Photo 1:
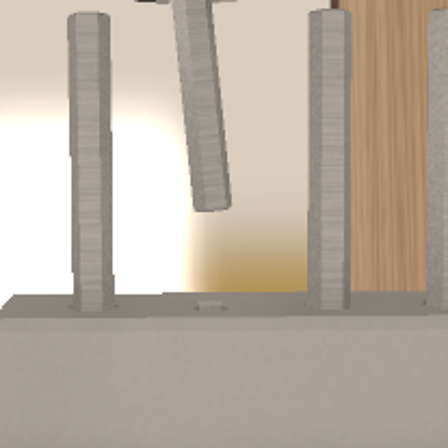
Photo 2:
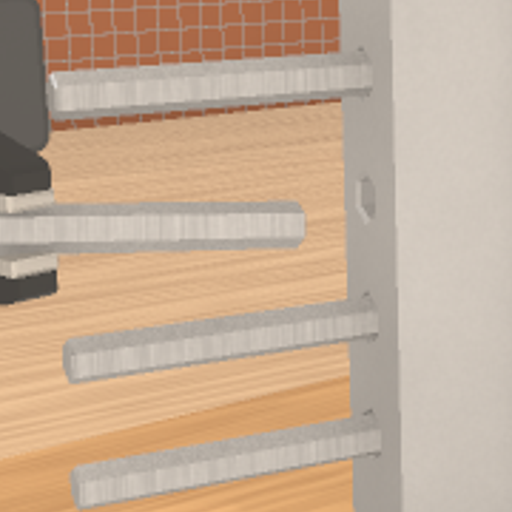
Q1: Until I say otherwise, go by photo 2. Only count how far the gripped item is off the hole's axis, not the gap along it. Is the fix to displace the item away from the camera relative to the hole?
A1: Yes
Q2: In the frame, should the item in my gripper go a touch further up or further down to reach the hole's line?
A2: up
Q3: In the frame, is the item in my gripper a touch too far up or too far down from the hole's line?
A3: down
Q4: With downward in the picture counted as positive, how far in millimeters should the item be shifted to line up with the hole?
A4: -2.4 mm
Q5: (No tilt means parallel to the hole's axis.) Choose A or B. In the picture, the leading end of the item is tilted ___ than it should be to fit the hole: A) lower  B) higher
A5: A
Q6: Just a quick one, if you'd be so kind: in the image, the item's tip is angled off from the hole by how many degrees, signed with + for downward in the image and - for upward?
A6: +5°
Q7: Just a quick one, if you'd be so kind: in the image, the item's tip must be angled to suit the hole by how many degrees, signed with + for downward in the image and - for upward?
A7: -5°
